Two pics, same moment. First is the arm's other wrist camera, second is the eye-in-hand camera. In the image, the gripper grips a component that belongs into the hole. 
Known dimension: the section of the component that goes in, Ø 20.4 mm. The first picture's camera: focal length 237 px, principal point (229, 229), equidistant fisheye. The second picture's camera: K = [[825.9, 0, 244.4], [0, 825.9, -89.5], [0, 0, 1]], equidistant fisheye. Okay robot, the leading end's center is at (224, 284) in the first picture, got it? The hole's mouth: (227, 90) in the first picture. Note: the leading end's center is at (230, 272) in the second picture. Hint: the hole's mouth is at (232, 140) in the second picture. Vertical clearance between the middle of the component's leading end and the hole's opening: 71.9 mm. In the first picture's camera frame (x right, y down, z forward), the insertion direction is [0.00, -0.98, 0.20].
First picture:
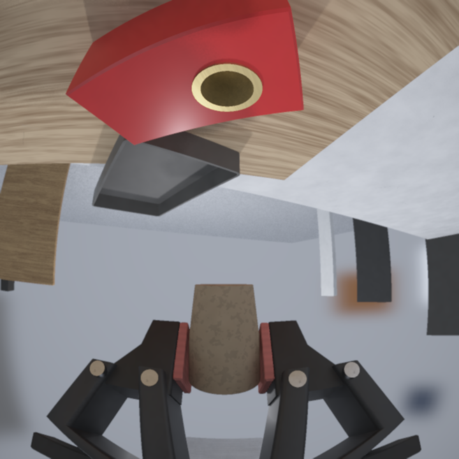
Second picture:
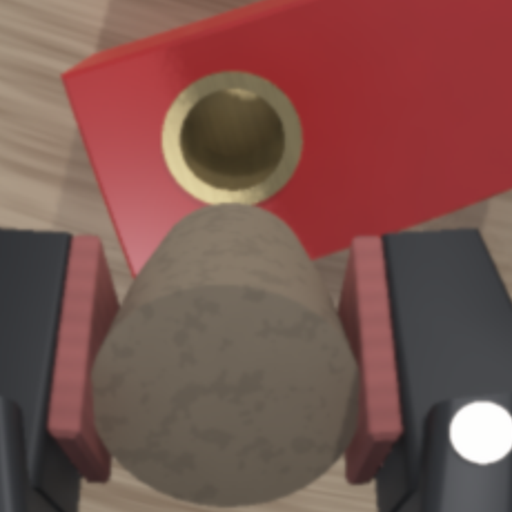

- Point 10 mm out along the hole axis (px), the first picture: (227, 108)
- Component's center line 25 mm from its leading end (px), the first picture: (224, 365)
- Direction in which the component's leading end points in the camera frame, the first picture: [0.00, -0.98, 0.20]
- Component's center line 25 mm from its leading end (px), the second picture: (226, 377)
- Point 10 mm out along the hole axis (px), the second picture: (231, 152)
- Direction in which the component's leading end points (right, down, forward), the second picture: [0.00, 0.06, 1.00]
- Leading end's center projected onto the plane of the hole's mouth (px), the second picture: (236, 138)
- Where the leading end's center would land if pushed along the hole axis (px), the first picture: (225, 90)
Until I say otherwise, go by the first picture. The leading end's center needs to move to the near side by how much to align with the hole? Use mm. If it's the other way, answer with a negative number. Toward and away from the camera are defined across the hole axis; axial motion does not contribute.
+0.4
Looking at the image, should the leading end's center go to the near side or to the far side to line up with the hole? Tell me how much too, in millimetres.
Near side, 0.4 mm
